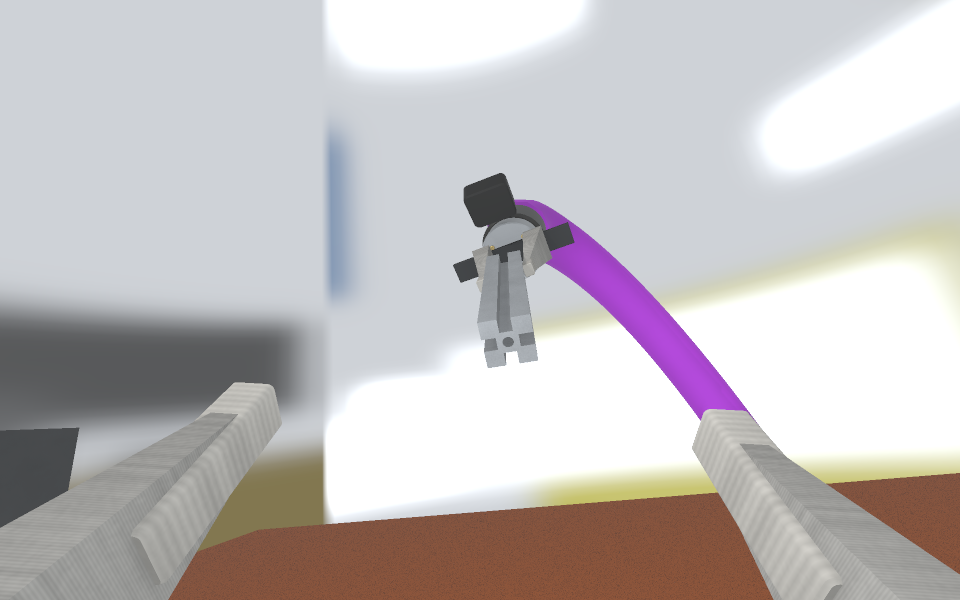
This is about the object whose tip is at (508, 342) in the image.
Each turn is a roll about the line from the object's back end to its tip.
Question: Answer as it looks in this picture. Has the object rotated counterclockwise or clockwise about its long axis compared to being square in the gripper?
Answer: Clockwise
